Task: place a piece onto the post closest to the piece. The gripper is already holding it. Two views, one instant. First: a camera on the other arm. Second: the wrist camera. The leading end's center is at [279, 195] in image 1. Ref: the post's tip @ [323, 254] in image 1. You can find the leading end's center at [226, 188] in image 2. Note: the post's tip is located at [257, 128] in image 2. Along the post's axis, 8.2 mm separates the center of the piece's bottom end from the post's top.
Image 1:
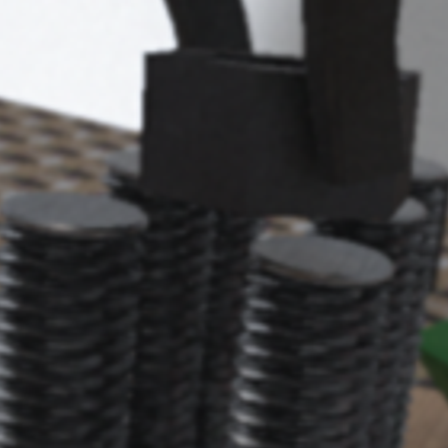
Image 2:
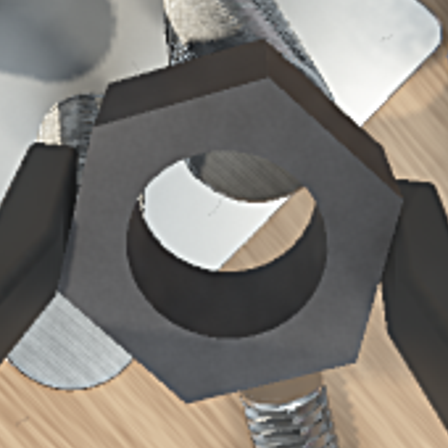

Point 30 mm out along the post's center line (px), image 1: [349, 63]
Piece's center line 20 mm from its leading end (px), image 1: [288, 65]
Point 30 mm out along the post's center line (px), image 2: [281, 199]
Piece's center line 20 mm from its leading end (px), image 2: [226, 245]
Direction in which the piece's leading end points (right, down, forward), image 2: [0.10, -0.22, 0.97]
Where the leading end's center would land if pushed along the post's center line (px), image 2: [222, 169]
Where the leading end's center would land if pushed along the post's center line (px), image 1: [273, 245]

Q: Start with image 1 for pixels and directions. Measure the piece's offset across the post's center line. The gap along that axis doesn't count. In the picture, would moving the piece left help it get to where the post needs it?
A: No

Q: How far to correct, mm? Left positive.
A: -8 mm

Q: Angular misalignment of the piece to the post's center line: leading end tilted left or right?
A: Right

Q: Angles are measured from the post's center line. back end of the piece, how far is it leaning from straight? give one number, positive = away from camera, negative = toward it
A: +3°

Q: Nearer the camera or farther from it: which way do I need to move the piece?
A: Nearer the camera.

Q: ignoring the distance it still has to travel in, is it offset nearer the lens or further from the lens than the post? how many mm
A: further from the lens, 1 mm

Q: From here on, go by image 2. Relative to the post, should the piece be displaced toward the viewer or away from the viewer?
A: Toward the viewer

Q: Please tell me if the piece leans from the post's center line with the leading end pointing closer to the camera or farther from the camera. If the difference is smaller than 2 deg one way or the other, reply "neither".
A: neither
